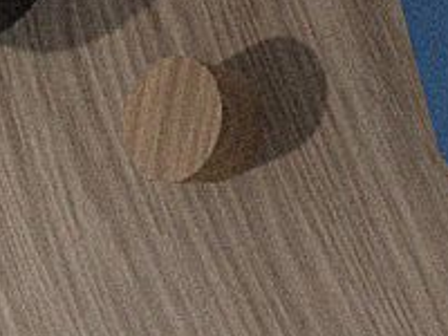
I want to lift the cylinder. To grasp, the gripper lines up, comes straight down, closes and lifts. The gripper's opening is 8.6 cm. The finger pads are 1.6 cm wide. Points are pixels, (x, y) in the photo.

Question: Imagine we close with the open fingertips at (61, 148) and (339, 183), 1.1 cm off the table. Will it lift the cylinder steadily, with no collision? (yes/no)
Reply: yes
